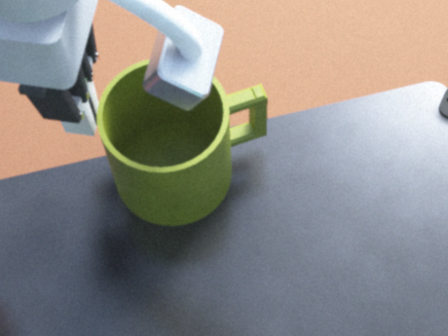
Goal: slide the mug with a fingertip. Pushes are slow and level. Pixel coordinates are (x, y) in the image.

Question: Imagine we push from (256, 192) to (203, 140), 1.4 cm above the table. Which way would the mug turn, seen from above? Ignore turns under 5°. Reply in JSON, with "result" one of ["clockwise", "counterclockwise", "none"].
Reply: {"result": "counterclockwise"}
